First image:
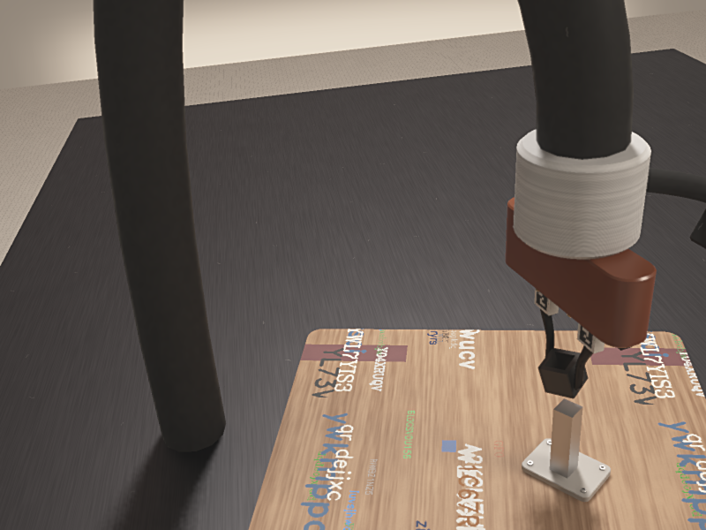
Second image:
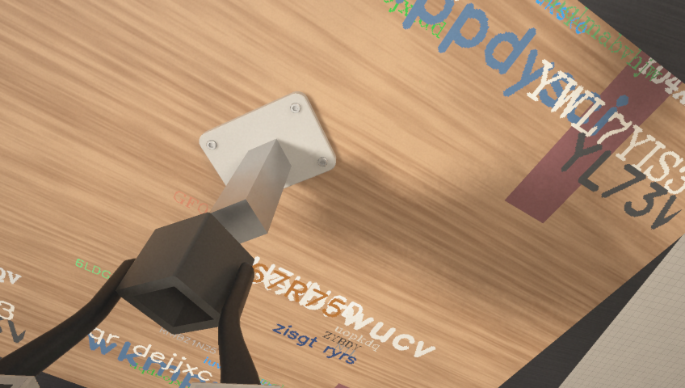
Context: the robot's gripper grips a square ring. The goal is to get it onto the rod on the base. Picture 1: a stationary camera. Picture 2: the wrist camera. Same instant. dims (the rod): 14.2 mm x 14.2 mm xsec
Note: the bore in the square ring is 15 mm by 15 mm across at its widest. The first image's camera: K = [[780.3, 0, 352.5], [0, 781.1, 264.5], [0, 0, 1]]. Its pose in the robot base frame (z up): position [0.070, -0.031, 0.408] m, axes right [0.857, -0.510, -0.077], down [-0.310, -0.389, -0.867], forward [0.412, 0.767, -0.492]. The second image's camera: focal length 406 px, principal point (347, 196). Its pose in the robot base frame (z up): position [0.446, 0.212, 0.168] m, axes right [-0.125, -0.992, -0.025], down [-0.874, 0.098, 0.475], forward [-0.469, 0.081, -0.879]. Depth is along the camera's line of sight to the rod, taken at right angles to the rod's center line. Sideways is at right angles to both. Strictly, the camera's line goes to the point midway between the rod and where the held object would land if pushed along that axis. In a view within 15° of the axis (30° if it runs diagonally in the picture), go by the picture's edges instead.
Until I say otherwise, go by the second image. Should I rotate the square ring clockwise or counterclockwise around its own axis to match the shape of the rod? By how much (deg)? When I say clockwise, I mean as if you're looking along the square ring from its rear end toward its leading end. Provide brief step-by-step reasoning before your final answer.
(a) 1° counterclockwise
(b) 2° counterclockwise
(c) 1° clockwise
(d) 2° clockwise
Across its leading end, its midline runs from (180, 220) to (228, 266)
Matched to the rod, that would run from (181, 219) to (227, 267)
So it's rolled about 2° counterclockwise
=> d

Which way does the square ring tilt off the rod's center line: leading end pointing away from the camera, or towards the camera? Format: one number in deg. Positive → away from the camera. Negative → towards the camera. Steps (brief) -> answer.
If it were straight, the square ring would be seen about 40° from end-on
It's seen about 55° from end-on
Its rear end leans 55 - 40 = 15° away from the camera, so its leading end points towards the camera
=> -15

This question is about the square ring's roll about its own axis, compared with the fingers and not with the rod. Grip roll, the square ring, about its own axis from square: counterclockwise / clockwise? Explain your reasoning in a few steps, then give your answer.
Across its leading end, its midline runs from (180, 220) to (228, 266)
Square in the fingers, that would run from (197, 218) to (213, 267)
So it's rolled about 28° counterclockwise
=> counterclockwise

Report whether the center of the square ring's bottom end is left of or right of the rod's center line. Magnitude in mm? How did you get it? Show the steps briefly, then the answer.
Leading end at (205, 244), rod at (238, 223)
Gap along the axis ≈ 14.7 mm
Pushed straight on, it lands at (220, 218)
Its miss has a component of 17.9 px left
Scale that way ≈ 3.13 px/mm
Offset = 17.9 / 3.13 = 5.7 mm
=> left, 5.7 mm

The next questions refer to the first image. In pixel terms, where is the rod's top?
(568, 407)

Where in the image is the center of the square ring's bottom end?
(566, 385)

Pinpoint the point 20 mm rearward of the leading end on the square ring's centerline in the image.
(560, 362)

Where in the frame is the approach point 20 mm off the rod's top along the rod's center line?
(569, 384)

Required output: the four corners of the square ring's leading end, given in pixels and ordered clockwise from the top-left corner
(559, 371), (588, 377), (574, 399), (544, 392)

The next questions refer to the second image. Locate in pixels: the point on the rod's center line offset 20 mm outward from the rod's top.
(219, 261)

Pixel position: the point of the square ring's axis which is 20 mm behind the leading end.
(176, 303)

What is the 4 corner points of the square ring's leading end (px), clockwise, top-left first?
(153, 229), (209, 210), (256, 259), (202, 273)

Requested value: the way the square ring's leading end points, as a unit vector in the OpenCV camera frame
[0.13, -0.67, 0.73]

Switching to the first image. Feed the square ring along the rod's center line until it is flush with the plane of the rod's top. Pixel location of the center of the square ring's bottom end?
(565, 402)
